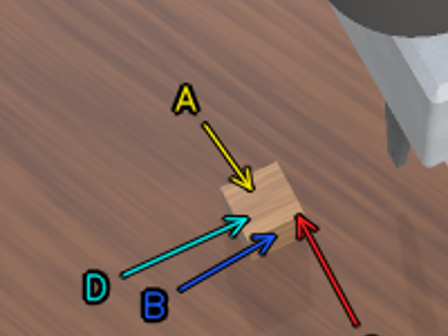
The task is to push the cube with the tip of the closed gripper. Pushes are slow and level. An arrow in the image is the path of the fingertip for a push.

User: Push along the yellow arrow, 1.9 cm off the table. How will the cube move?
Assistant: It slides along with almost no turn.
